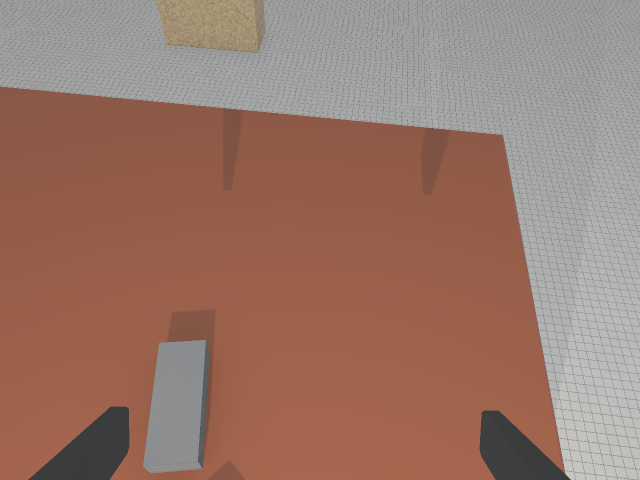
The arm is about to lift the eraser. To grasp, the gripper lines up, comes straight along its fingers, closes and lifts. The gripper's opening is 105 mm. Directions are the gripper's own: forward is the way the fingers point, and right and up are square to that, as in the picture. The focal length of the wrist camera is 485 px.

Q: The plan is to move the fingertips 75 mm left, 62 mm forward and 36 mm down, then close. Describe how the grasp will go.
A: The fingers miss it, and close on air.

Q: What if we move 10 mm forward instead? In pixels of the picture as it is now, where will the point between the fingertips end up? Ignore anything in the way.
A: (306, 412)

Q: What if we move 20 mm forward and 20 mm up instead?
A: (307, 343)
